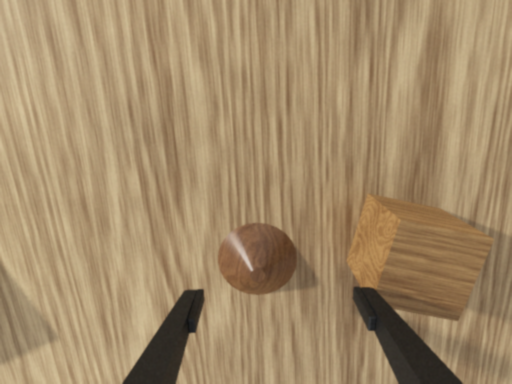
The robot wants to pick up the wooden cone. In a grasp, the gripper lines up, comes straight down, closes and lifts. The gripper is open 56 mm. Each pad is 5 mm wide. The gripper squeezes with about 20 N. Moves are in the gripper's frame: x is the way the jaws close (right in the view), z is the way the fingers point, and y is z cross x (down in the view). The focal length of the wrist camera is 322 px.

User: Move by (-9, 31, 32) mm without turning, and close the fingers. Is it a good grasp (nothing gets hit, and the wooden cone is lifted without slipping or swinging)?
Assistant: No.
